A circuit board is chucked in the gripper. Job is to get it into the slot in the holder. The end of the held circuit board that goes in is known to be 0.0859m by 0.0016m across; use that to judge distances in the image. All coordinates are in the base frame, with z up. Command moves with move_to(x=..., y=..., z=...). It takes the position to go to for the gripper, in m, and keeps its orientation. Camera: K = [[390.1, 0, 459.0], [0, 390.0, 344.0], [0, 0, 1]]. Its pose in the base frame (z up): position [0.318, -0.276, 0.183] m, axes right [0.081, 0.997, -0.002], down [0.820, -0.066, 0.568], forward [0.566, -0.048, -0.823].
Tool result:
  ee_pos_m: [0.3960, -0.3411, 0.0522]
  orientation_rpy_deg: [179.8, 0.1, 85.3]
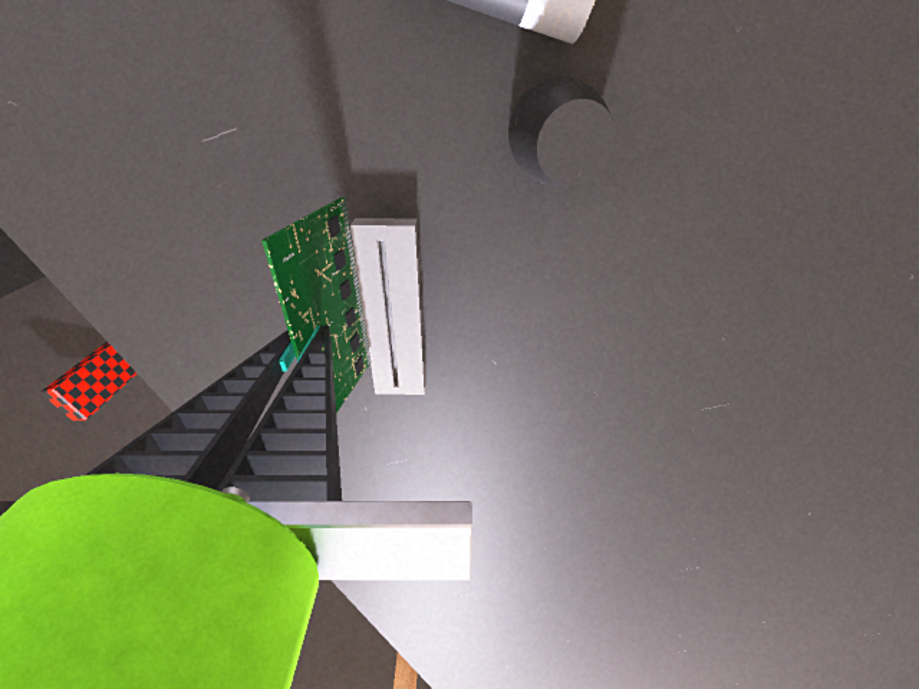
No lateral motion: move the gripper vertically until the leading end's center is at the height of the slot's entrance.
move_to(x=0.3960, y=-0.3411, z=0.0486)

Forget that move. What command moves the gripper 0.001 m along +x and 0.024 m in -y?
move_to(x=0.3970, y=-0.3651, z=0.0522)
